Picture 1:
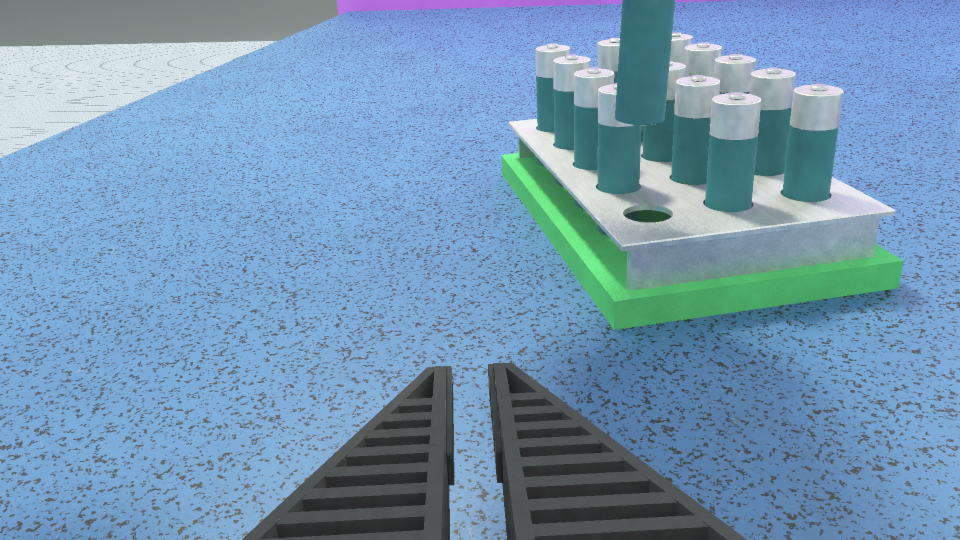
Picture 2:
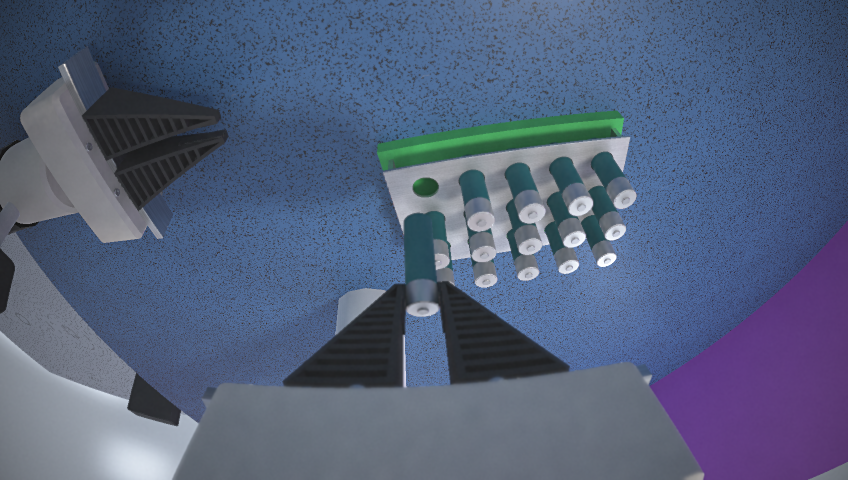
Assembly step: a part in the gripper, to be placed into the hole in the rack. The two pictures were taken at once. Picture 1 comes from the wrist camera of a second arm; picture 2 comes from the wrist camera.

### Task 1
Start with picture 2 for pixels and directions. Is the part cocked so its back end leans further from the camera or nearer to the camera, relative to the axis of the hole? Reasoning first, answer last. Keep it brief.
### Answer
Leading end at [417, 221]
50 mm back along its center line: [422, 309]
If it were straight, that would be at [422, 306]
The difference has a component of 2.9 px further from the camera
At about 1.2 px/mm, that's 2.9 / 1.2 = 2.4 mm
Its back end leans asin(2.4 / 50) = 3° that way, so its leading end points nearer to the camera
Answer: further
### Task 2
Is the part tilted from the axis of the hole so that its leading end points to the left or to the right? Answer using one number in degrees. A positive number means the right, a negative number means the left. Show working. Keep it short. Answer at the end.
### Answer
Leading end at [417, 221]
50 mm back along its center line: [422, 309]
If it were straight, that would be at [422, 306]
The difference has a component of 0.5 px to the right
At about 2.36 px/mm, that's 0.5 / 2.36 = 0.2 mm
Its back end leans asin(0.2 / 50) = 0° that way
Answer: 0
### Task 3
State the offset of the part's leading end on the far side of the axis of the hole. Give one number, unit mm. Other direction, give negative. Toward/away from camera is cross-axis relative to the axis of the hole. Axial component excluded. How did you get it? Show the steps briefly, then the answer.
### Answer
Picture 2: leading end at [417, 221], hole at [425, 187]
Picture 1: leading end at [639, 119], hole at [647, 213]
Let g be the gap along the axis, d the offset away from picture 2's camera, and s the offset to the right in picture 2
s ≈ -5.6 mm
In picture 2 it looks 16.8 mm out along the axis: 0.65 g + 0.76 d + 0.02 s = 16.8
In picture 1 it looks 27.3 mm out along the axis: 0.93 g + 0.09 d + 0.35 s = 27.3
Solving: g = 32.0 mm, d = -5.1 mm
Answer: -5.1
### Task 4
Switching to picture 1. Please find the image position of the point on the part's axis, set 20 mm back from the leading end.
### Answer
[644, 49]
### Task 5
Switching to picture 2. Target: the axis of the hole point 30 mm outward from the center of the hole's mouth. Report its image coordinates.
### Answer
[428, 225]
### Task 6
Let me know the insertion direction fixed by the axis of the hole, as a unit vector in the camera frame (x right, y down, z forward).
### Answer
[-0.05, -0.75, 0.66]
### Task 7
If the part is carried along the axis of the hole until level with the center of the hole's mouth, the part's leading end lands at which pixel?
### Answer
[415, 181]
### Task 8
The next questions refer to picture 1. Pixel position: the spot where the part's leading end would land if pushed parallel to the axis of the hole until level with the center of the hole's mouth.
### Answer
[636, 221]
